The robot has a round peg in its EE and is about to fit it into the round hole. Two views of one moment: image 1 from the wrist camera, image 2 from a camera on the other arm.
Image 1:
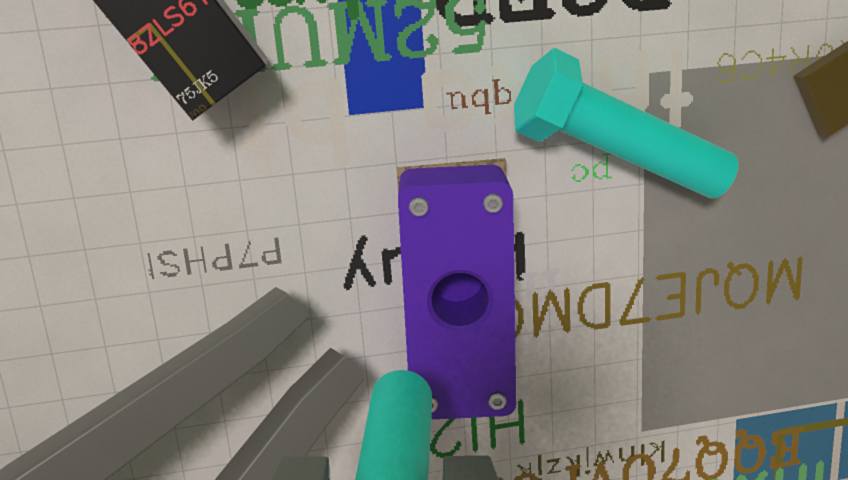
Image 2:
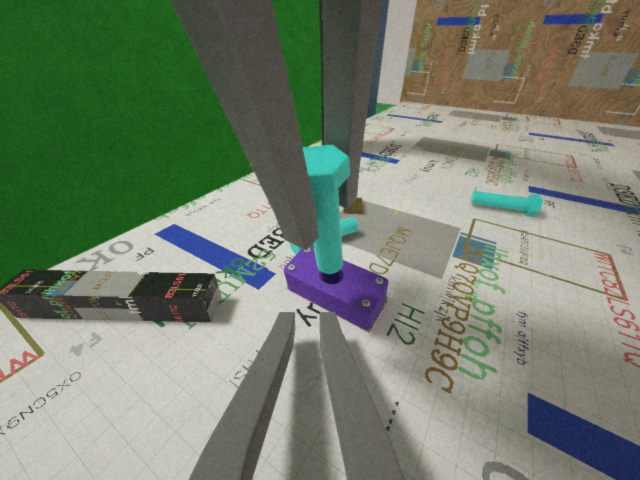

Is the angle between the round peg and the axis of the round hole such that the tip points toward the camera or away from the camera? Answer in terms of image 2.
Away

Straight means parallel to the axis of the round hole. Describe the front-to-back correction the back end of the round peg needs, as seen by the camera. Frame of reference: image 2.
Leaning away from the camera

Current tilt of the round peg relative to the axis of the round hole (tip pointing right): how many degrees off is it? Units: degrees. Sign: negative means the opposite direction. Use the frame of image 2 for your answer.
1

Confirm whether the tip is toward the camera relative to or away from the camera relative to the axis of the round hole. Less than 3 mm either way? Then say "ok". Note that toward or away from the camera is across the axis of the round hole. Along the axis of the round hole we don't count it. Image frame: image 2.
Toward

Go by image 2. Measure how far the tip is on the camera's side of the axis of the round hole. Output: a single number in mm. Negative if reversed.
19.2

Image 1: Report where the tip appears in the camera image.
[401, 397]

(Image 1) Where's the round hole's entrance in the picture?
[460, 301]

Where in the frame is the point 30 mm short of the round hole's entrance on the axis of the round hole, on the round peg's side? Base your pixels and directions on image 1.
[466, 348]

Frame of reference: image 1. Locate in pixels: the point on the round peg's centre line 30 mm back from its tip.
[393, 469]

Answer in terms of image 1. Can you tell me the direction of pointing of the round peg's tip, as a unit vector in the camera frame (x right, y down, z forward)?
[0.03, -0.30, 0.95]

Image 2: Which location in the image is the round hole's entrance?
[332, 273]

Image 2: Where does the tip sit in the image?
[330, 263]

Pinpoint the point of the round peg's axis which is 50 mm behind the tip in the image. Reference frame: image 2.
[320, 189]

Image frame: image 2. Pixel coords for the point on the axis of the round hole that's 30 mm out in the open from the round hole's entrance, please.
[329, 243]

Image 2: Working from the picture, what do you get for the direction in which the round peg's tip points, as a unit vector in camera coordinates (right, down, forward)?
[0.10, 0.69, 0.72]

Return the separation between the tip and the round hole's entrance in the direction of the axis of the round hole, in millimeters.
33.7 mm

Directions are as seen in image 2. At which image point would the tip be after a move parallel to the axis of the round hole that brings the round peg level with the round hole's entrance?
[332, 297]

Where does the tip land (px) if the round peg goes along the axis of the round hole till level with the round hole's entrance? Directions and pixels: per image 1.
[403, 338]
